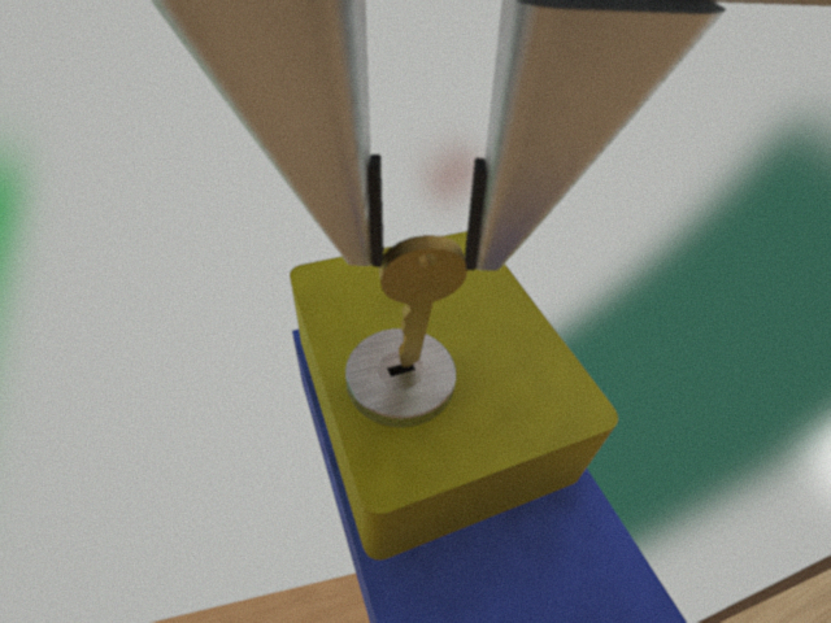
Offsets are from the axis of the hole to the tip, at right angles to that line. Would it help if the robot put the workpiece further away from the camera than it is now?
No

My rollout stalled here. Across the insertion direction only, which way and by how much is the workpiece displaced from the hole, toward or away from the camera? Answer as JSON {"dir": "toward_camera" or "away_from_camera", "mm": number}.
{"dir": "away_from_camera", "mm": 2}

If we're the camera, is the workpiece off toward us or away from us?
away from us

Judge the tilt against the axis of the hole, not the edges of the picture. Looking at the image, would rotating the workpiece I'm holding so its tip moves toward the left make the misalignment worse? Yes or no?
Yes

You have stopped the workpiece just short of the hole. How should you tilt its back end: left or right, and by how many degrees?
Left, 3°

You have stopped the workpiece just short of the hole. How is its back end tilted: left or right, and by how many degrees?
Right, 3°

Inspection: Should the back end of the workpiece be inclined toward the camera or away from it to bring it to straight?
The back end should be inclined 8° away from the camera.

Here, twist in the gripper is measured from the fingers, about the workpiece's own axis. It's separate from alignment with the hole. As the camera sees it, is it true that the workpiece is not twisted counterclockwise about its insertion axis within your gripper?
No

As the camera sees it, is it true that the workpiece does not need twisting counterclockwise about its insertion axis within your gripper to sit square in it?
Yes

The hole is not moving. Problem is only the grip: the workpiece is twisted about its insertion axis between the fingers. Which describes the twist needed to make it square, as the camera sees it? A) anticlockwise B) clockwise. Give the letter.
B

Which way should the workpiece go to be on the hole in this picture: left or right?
left

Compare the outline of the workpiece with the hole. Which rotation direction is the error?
Clockwise

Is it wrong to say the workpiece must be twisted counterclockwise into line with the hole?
No

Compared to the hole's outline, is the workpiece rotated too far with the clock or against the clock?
with
